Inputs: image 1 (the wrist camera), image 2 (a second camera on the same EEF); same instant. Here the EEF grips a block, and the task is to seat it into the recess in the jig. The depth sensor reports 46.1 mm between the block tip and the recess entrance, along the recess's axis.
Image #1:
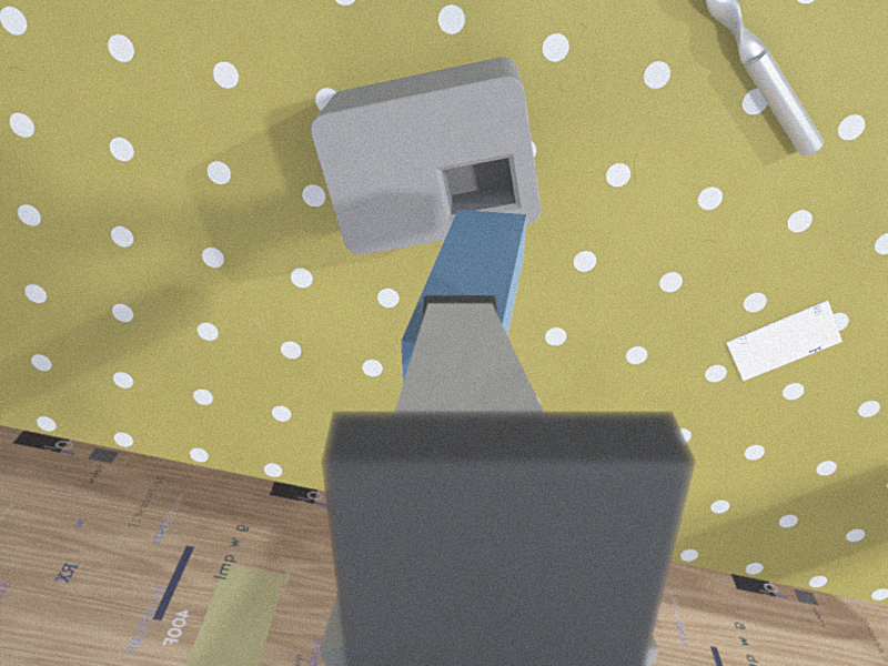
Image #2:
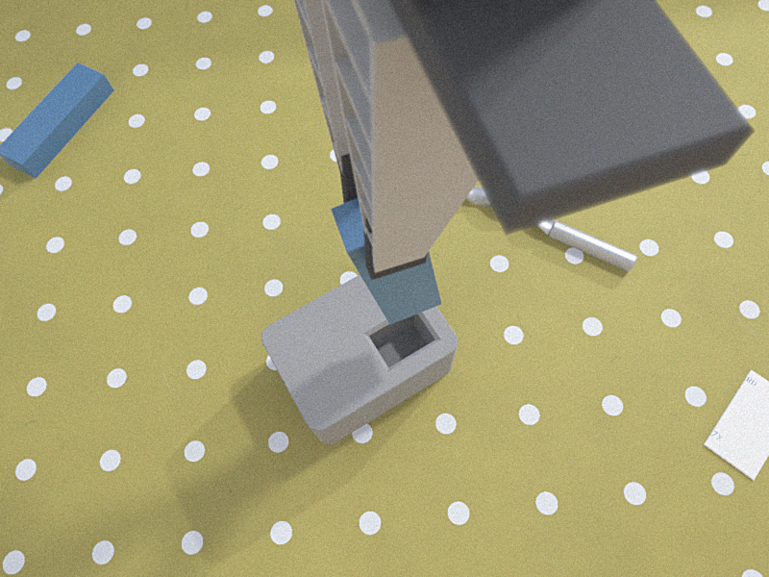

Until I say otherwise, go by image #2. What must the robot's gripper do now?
Tilt the block's tail end 7° right and 5° away from the camera, pivoting on its leading end. Twist it 12° counterclockwise, as seen from its tail end. Move the block 0.35 cm left and 0.18 cm towards the camera. Then push it straight in.
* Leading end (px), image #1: [491, 232]
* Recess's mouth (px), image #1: [479, 188]
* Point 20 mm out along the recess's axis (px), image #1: [479, 206]
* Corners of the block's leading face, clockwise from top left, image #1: [457, 209], [526, 214], [523, 255], [457, 250]
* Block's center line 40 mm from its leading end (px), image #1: [473, 288]
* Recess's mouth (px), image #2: [401, 336]
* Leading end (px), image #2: [409, 298]
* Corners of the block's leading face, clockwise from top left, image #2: [377, 292], [428, 272], [441, 304], [390, 324]
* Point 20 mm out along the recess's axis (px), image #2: [401, 323]
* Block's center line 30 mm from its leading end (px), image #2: [399, 274]
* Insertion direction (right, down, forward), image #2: [0.03, 0.39, 0.92]
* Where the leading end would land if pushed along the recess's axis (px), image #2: [408, 333]
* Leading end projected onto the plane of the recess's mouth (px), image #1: [488, 187]
